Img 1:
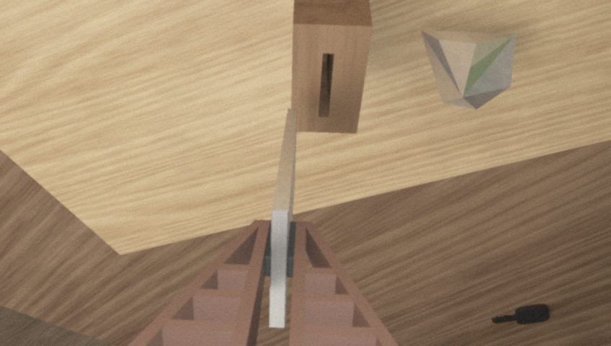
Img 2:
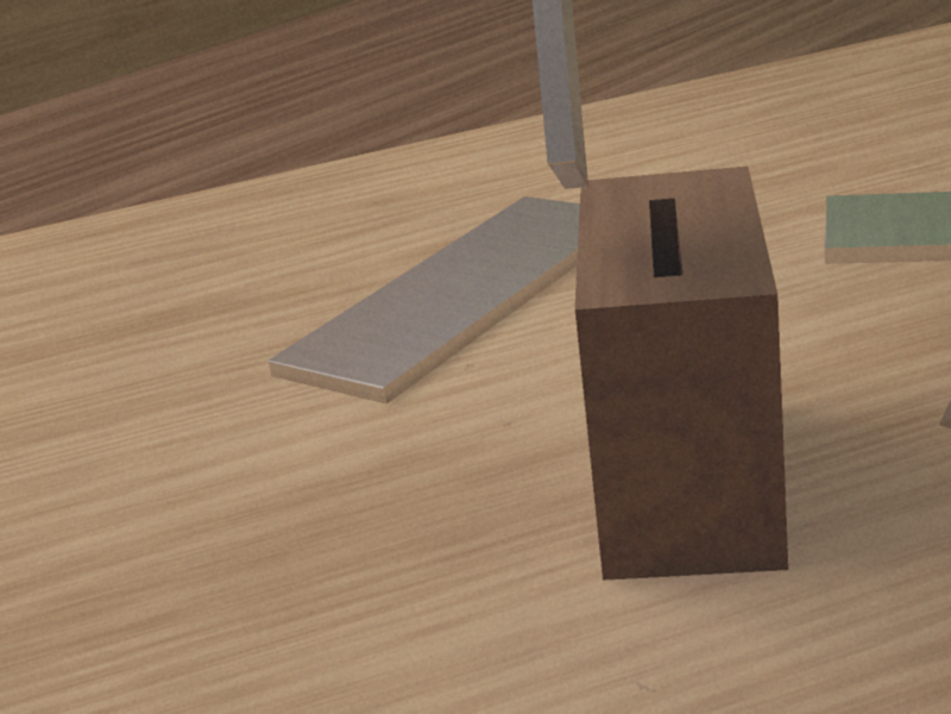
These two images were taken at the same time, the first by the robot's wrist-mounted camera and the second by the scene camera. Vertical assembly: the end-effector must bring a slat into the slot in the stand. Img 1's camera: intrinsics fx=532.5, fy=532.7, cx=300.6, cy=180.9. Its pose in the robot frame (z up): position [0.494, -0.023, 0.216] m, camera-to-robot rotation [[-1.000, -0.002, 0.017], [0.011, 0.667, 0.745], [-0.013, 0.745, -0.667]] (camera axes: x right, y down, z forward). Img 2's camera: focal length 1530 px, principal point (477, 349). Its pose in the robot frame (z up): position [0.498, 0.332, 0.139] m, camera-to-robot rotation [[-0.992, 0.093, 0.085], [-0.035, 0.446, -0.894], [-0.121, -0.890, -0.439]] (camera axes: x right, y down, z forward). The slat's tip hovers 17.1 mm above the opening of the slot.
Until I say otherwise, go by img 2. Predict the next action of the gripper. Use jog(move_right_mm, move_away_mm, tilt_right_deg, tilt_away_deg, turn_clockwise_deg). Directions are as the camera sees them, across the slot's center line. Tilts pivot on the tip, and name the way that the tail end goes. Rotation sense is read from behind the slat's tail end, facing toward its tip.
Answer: jog(13.3, 16.3, 0, -27, 0)
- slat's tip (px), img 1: (291, 146)
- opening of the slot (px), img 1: (325, 87)
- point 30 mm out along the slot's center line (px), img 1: (327, 139)
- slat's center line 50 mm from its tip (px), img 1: (286, 194)
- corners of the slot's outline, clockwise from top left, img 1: (322, 53), (334, 53), (328, 117), (318, 116)
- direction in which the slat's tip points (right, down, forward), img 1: [0.01, -0.36, 0.93]
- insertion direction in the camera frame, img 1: [0.01, -0.75, 0.67]
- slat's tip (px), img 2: (569, 176)
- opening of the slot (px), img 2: (665, 235)
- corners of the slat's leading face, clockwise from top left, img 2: (547, 164), (575, 161), (588, 186), (564, 189)
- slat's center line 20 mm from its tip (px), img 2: (556, 36)
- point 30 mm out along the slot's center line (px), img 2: (651, 47)
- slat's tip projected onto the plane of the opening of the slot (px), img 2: (580, 286)
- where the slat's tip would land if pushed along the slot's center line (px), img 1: (292, 117)
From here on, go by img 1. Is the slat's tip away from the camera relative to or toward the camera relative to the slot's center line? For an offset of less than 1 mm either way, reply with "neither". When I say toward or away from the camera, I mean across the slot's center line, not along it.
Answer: away
